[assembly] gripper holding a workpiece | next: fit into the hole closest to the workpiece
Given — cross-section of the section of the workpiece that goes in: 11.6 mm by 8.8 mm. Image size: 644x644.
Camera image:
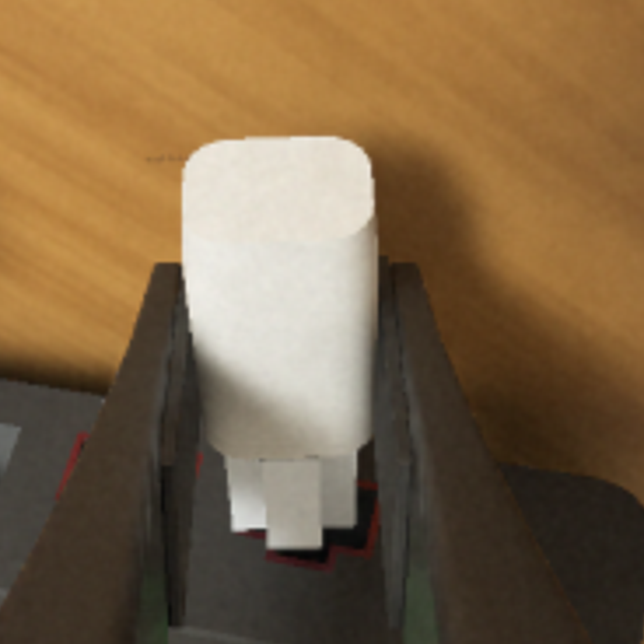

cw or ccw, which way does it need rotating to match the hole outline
cw
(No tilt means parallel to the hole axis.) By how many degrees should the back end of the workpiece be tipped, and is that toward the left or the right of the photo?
2°, toward the left.
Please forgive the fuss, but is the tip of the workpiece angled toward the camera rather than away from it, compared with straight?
Yes
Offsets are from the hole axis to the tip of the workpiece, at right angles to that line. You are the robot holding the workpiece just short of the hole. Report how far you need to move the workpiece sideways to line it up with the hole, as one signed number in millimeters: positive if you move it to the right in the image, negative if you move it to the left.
+2 mm
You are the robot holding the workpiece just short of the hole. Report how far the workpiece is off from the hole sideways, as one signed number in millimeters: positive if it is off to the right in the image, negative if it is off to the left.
-2 mm
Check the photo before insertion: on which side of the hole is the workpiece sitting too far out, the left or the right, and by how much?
The left, 2 mm
